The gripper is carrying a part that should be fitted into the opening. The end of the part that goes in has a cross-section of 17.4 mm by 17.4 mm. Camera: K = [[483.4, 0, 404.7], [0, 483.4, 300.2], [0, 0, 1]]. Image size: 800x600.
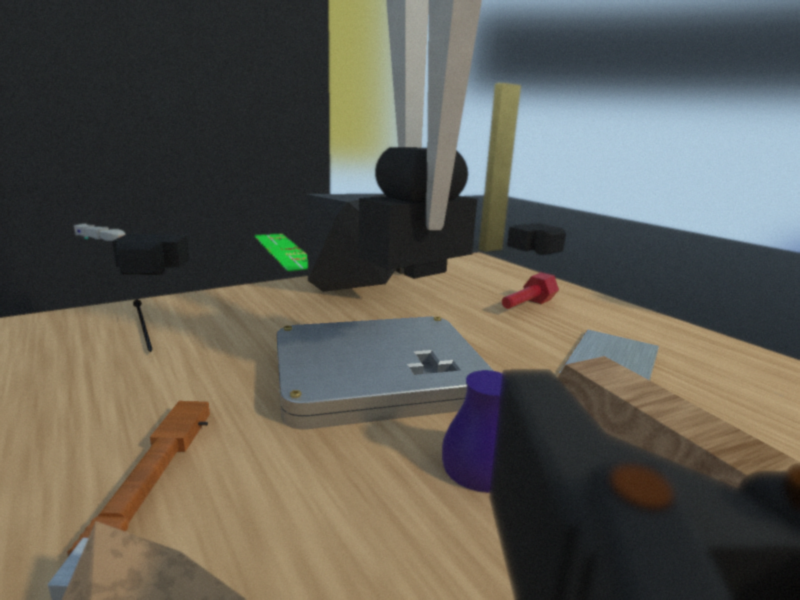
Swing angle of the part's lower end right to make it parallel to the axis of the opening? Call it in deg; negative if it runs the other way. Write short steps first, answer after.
Lower end at (416, 270)
30 mm back along its center line: (420, 195)
If it were straight, that would be at (420, 195)
The difference has a component of 0.0 px right
At about 2.59 px/mm, that's 0.0 / 2.59 = 0.0 mm
Its upper end leans asin(0.0 / 30) = 0° that way
So: 0

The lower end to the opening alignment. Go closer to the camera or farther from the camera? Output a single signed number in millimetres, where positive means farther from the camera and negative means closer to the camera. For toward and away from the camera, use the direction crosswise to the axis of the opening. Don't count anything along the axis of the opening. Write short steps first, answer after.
Lower end at (416, 270), opening at (429, 361)
Gap along the axis ≈ 40.1 mm
Pushed straight in, it lands at (411, 359)
Its miss has a component of 0.9 px farther from the camera
Scale that way ≈ 1.05 px/mm
Offset = 0.9 / 1.05 = 0.9 mm
So: -0.9

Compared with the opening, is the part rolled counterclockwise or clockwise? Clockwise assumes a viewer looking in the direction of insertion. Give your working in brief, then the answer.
Across its lower end, its midline runs from (400, 273) to (431, 267)
Matched to the opening, that would run from (396, 271) to (435, 269)
So it's rolled about 24° counterclockwise
So: counterclockwise
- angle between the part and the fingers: 6 deg
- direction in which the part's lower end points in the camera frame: [-0.04, 0.94, 0.34]
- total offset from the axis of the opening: 8.0 mm
